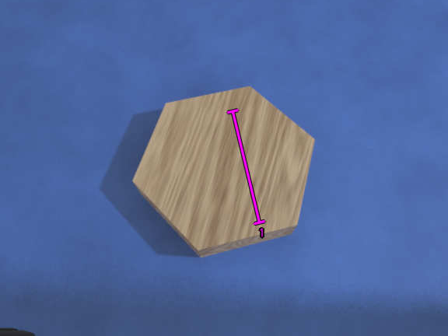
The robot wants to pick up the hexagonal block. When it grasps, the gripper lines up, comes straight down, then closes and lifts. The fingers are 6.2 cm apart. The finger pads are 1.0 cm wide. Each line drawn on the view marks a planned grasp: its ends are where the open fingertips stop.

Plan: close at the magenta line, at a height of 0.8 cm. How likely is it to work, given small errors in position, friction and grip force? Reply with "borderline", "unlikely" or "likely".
unlikely
